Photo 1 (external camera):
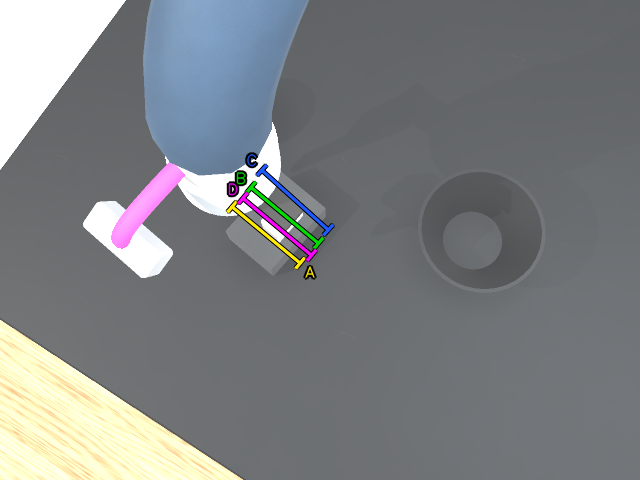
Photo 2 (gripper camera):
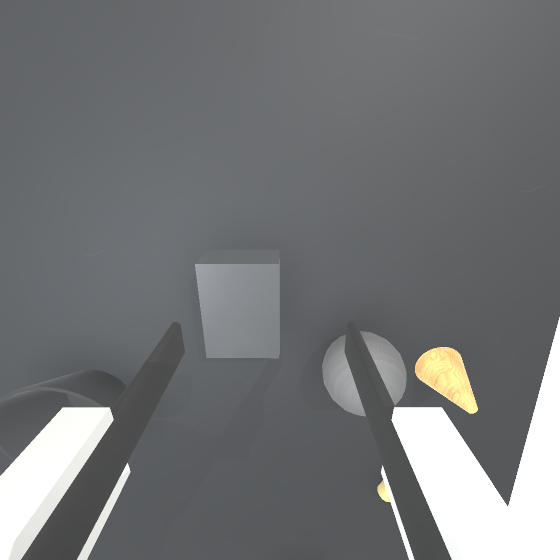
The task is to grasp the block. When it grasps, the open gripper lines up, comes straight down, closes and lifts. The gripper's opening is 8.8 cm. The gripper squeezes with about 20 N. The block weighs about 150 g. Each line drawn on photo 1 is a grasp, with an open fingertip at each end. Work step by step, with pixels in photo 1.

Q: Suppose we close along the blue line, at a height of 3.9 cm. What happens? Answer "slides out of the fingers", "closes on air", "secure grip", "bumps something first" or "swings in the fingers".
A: Open fingertips: (261, 170) and (328, 229)
Way in: clear.
Between the pads: nothing. They close 0.3 cm short of it.
Answer: closes on air
